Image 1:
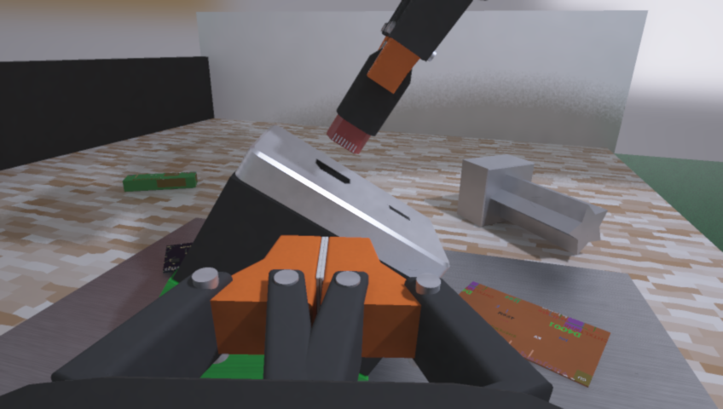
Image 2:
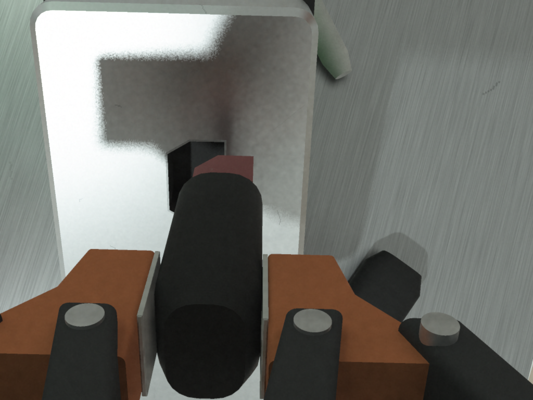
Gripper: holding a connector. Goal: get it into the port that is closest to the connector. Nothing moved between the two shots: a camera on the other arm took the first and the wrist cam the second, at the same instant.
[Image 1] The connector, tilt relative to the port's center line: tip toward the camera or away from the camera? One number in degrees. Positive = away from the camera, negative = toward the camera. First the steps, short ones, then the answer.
If it were straight, the connector would be seen about 79° from end-on
It's seen about 76° from end-on
Its back end leans 79 - 76 = 3° toward the camera, so its tip points away from the camera
Answer: 3
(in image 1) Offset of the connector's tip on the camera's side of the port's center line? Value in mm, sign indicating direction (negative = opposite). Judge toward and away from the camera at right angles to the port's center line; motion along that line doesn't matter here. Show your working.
Image 1: tip at [342, 143], port at [333, 172]
Image 2: tip at [223, 198], port at [196, 182]
Let g be the gap along the axis, d the offset away from image 1's camera, and s the offset to the right in image 1
s ≈ -3.7 mm
In image 1 it looks 14.4 mm out along the axis: 0.96 g + 0.26 d = 14.4
In image 2 it looks 5.7 mm across the axis (right is positive): 1.0 d + 0.01 s = 5.7
Solving: g = 13.4 mm, d = 5.7 mm
Answer: -5.7
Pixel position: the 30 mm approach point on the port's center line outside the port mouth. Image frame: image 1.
[367, 120]
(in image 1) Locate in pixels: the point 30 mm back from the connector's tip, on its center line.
[376, 90]
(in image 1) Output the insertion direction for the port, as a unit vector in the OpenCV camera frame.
[-0.54, 0.79, 0.29]
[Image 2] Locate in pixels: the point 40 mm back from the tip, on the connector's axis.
[209, 321]
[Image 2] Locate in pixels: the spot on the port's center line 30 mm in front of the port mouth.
[188, 255]
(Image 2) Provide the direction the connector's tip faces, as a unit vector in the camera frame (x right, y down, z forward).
[0.00, -0.45, 0.90]
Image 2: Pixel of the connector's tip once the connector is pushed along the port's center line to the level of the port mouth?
[224, 170]
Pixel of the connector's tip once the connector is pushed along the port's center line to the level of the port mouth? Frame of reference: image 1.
[328, 166]
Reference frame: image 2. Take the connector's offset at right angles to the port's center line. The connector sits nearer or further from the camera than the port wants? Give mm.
Nearer, 3.4 mm.
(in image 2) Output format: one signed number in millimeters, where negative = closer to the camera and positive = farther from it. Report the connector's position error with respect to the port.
-3.4
